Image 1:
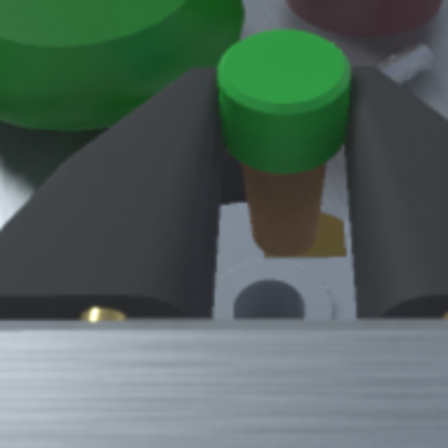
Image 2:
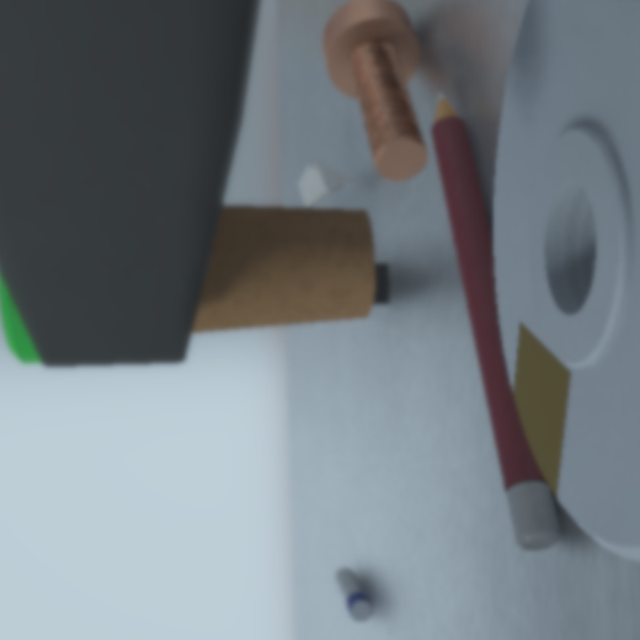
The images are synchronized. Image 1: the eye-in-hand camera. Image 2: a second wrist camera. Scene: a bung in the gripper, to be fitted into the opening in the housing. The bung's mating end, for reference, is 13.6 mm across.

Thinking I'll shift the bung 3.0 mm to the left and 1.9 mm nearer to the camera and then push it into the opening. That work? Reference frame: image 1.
Yes. It's already straight, so go ahead.
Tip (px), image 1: [284, 231]
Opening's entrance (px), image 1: [269, 309]
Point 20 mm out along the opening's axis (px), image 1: [267, 242]
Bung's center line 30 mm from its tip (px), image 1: [284, 101]
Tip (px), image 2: [364, 264]
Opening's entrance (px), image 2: [568, 248]
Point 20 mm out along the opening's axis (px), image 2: [376, 253]
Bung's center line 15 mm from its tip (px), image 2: [222, 267]
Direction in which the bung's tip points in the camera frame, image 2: [1.00, -0.03, 0.05]
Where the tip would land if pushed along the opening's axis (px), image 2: [556, 258]
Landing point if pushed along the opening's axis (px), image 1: [284, 300]

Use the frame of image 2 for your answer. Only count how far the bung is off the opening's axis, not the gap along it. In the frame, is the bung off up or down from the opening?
down

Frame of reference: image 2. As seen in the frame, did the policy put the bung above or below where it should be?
Below
